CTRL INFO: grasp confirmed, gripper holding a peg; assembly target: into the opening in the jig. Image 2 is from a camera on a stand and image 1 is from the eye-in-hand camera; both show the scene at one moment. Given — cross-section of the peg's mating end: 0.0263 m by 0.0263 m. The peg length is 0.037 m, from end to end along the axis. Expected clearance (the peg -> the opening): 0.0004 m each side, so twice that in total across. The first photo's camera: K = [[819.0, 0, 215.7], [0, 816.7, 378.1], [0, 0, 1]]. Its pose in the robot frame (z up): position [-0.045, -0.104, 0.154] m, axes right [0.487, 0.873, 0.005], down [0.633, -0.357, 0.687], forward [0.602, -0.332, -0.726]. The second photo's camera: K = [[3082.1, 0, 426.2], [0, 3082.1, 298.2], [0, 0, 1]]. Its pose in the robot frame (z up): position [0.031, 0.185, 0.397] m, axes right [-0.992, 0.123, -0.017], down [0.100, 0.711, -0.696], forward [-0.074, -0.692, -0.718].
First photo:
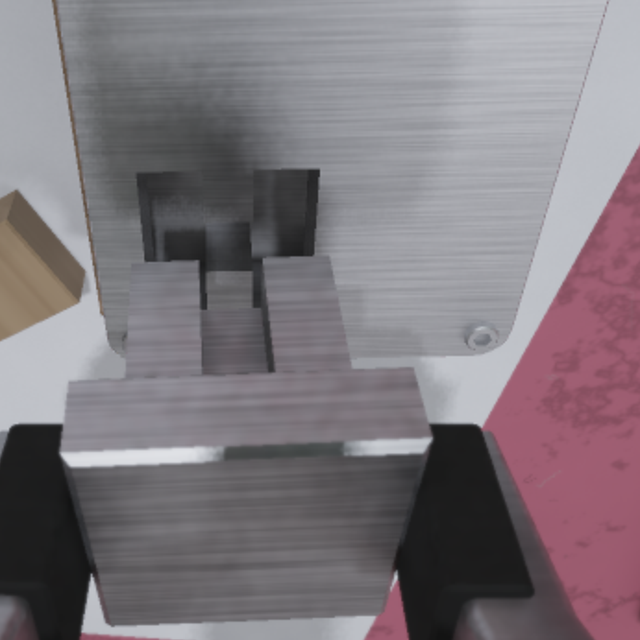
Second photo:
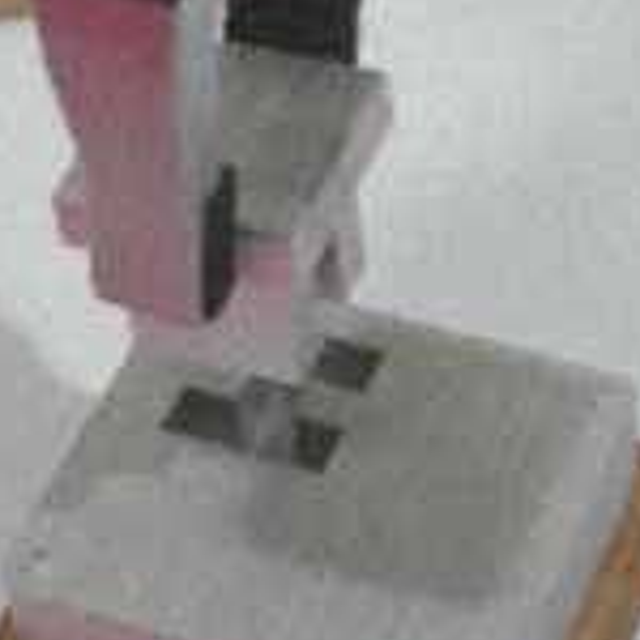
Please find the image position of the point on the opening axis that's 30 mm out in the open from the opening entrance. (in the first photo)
[232, 376]
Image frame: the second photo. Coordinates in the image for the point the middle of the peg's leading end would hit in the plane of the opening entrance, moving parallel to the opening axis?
[260, 386]
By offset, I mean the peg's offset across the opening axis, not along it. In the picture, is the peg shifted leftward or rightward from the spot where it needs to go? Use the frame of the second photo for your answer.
It's shifted leftward.
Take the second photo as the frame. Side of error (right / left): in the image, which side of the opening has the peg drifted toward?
Left
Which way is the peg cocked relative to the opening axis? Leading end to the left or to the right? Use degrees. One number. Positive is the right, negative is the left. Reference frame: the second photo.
4
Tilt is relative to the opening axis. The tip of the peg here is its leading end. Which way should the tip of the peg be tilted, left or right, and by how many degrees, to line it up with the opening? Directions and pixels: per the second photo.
Left, 4 degrees
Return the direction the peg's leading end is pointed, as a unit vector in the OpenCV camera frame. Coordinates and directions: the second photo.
[0.09, 0.69, 0.72]
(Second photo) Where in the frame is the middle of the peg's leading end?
[254, 305]
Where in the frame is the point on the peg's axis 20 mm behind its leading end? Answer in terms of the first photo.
[238, 438]
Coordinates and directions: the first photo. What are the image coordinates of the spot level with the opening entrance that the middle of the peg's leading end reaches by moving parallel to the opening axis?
[229, 258]
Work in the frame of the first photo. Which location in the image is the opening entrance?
[229, 247]
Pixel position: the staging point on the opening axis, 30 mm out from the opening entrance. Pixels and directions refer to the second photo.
[263, 252]
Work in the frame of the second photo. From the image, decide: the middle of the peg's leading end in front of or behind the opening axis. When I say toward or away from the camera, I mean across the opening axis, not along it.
behind
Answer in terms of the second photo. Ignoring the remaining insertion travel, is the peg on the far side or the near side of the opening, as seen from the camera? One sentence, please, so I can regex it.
It is on the far side.
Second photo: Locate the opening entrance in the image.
[273, 389]
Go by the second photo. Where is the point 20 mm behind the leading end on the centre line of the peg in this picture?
[236, 211]
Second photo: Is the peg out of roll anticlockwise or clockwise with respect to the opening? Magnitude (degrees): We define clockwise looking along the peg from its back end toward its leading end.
0°
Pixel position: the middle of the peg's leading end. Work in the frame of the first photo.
[231, 330]
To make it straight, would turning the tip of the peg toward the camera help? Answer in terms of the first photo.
No
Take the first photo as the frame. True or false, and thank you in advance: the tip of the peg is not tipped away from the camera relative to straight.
True
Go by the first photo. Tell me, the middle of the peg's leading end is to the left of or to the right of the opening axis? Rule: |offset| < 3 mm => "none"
none
